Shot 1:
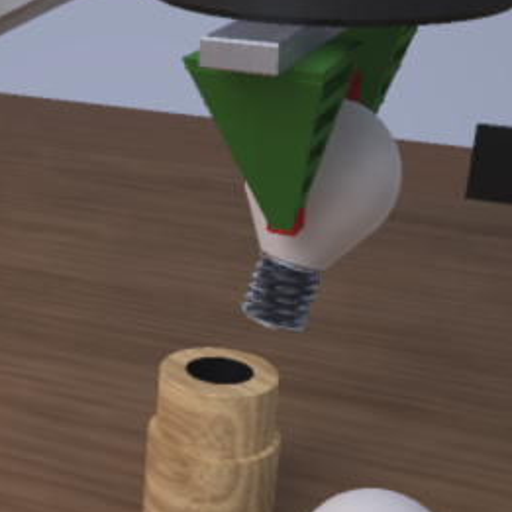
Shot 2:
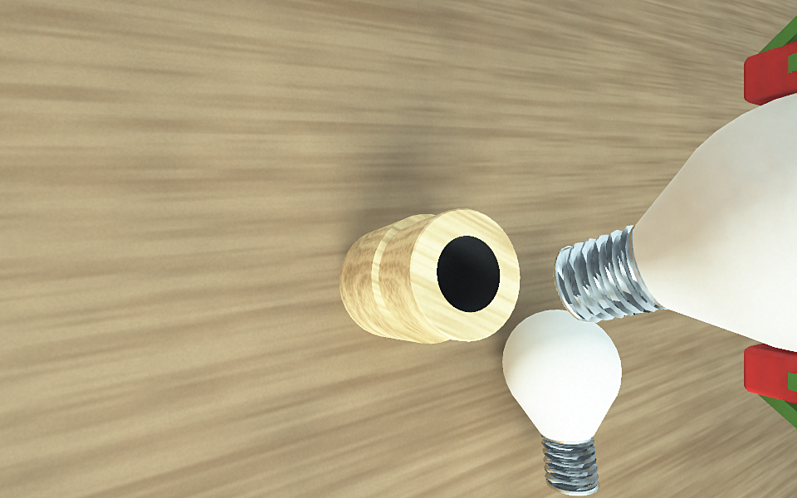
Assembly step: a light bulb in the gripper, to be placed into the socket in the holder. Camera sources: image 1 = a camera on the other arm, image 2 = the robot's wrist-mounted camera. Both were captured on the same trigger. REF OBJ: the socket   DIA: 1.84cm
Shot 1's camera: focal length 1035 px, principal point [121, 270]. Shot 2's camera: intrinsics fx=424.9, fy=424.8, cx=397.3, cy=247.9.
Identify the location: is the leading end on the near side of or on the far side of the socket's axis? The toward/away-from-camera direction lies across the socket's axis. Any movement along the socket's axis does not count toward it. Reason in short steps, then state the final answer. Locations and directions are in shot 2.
Shot 2: leading end at [576, 284], socket at [469, 273]
Shot 1: leading end at [271, 321], socket at [219, 370]
Let g be the gap along the axis, d the offset away from shot 2's camera, and s the offset downward in shot 2
s ≈ 4.3 mm
In shot 2 it looks 22.1 mm out along the axis: 0.59 g + 0.81 d - 0.03 s = 22.1
In shot 1 it looks 13.5 mm out along the axis: 0.92 g - 0.13 d - 0.38 s = 13.5
Solving: g = 18.4 mm, d = 14.0 mm
Final answer: far side

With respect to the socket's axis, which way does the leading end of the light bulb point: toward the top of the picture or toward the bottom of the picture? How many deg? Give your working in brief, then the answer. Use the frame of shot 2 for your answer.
Leading end at [576, 284]
30 mm back along its center line: [743, 242]
If it were straight, that would be at [737, 276]
The difference has a component of 34.6 px toward the top of the picture
At about 6.47 px/mm, that's 34.6 / 6.47 = 5.3 mm
Its back end leans asin(5.3 / 30) = 10° that way, so its leading end points toward the bottom of the picture
Final answer: 10° down

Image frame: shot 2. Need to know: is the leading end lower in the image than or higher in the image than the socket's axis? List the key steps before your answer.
Leading end at [576, 284], socket at [469, 273]
Gap along the axis ≈ 18.5 mm
Pushed straight in, it lands at [516, 287]
Its miss has a component of 17.5 px toward the bottom of the picture
Scale that way ≈ 4.08 px/mm
Offset = 17.5 / 4.08 = 4.3 mm
Final answer: lower

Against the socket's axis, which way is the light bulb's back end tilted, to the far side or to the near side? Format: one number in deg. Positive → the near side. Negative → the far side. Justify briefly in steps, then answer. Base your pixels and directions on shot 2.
If it were straight, the light bulb would be seen about 49° from end-on
It's seen about 59° from end-on
Its back end leans 59 - 49 = 10° to the far side, so its leading end points to the near side
Final answer: -10
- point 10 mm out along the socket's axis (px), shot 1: [222, 335]
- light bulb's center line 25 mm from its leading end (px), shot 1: [303, 227]
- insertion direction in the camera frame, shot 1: [-0.05, 0.95, 0.32]
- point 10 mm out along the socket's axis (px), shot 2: [496, 270]
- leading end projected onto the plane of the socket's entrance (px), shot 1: [265, 388]

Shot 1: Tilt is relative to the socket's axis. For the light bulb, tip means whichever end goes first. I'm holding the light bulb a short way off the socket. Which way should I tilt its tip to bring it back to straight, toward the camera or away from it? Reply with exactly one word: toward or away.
away

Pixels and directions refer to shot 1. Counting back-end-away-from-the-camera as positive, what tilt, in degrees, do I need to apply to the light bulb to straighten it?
-7 degrees
